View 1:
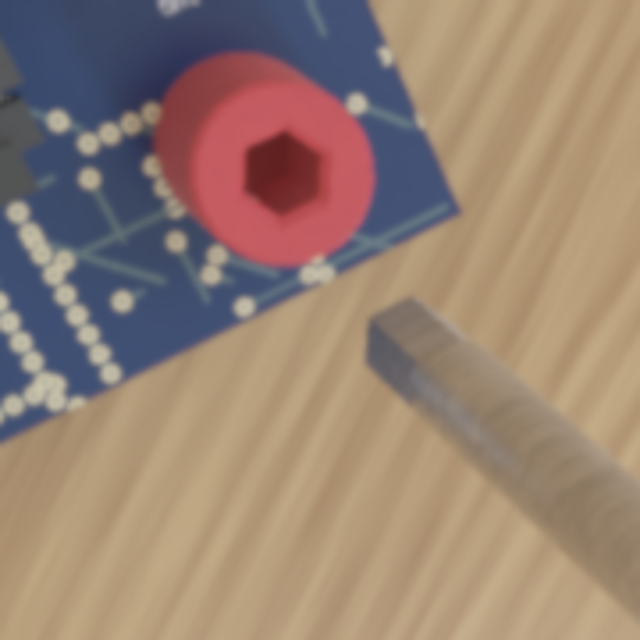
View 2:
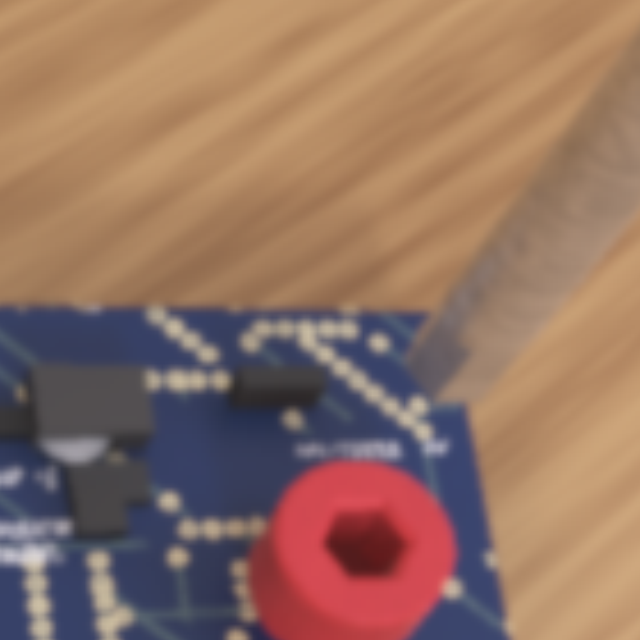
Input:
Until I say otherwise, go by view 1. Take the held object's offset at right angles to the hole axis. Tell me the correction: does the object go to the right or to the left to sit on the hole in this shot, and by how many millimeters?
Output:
To the right, 3.9 millimeters
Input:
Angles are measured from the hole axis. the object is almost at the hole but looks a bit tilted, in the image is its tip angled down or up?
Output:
its tip is angled up.
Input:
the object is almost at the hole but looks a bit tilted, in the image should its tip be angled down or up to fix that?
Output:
its tip should be angled down.
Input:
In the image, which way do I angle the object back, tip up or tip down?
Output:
Tip down
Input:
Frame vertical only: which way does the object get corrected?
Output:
Toward the top
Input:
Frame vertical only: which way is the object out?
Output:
Toward the bottom
